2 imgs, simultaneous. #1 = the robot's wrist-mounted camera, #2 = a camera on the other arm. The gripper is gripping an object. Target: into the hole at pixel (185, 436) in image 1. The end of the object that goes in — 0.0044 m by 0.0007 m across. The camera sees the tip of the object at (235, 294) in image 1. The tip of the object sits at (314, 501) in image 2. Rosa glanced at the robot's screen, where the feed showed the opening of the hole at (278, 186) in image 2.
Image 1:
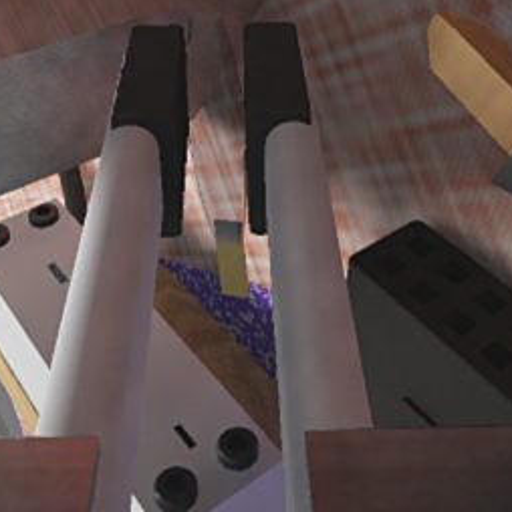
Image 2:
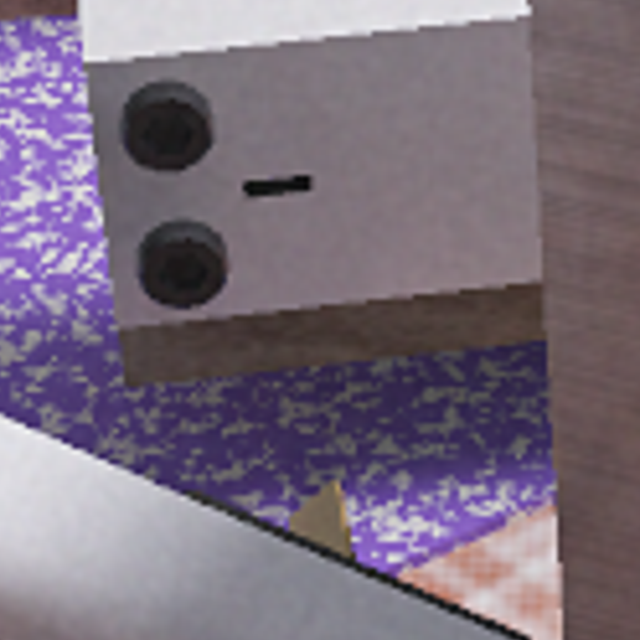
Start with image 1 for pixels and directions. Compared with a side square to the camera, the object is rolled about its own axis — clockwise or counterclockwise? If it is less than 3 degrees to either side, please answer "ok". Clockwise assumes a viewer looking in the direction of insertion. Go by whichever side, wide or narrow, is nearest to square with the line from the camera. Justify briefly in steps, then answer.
Across its tip, its midline runs from (222, 292) to (248, 296)
Square to the camera, that would run from (222, 296) to (249, 292)
So it's rolled about 20° clockwise
=> Clockwise
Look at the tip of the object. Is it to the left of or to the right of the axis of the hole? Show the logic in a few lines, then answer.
Tip at (235, 294), hole at (185, 436)
Gap along the axis ≈ 24.2 mm
Pushed straight in, it lands at (238, 403)
Its miss has a component of 55.3 px right
Scale that way ≈ 5.96 px/mm
Offset = 55.3 / 5.96 = 9.3 mm
=> Right
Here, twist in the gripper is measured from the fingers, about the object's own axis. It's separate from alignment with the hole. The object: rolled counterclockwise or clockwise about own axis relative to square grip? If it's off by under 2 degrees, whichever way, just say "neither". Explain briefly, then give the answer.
Across its tip, its midline runs from (222, 292) to (248, 296)
Square in the fingers, that would run from (222, 295) to (249, 293)
So it's rolled about 16° clockwise
=> Clockwise
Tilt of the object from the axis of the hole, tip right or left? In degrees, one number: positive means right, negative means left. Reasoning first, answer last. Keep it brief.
Tip at (235, 294)
30 mm back along its center line: (218, 136)
If it were straight, that would be at (231, 134)
The difference has a component of 13.0 px left
At about 6.9 px/mm, that's 13.0 / 6.9 = 1.9 mm
Its rear end leans asin(1.9 / 30) = 4° that way, so its tip points right
=> 4
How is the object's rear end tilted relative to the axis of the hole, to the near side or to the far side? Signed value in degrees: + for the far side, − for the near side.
0
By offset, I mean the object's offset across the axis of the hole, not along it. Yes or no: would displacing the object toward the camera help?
Yes
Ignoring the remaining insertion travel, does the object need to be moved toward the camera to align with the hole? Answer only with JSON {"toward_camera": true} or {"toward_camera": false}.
{"toward_camera": true}
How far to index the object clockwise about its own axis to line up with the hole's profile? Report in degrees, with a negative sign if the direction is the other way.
38
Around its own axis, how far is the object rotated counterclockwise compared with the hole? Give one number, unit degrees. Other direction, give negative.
38
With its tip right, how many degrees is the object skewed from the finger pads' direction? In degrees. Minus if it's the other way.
4
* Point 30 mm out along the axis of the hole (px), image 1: (175, 295)
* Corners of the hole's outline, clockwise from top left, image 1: (173, 427), (180, 423), (196, 444), (189, 449)
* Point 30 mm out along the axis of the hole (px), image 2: (310, 419)
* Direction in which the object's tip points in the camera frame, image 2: [-0.13, -0.41, 0.90]
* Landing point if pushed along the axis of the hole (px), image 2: (288, 311)
